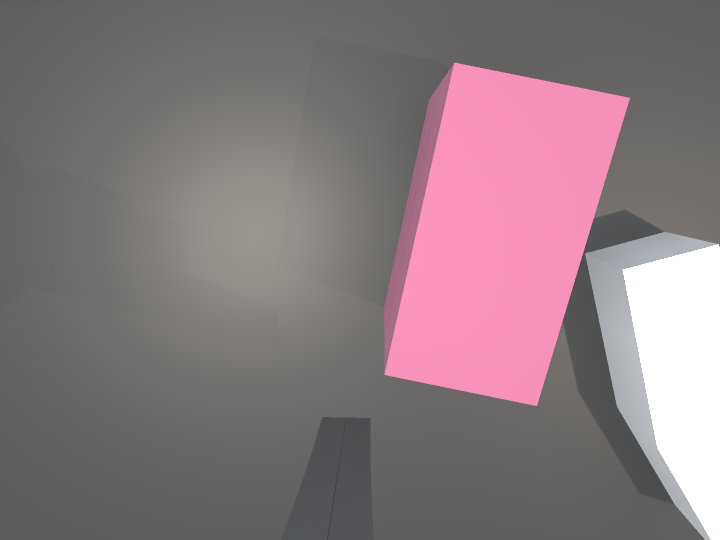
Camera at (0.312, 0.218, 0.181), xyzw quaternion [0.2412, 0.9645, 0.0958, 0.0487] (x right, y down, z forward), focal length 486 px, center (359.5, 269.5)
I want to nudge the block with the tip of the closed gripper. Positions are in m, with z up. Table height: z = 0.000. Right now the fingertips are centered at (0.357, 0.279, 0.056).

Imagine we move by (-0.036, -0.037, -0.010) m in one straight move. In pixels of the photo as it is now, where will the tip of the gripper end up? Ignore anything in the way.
(399, 255)

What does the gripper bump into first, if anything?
The block

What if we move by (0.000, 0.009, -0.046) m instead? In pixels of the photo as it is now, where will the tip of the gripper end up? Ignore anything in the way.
(367, 389)
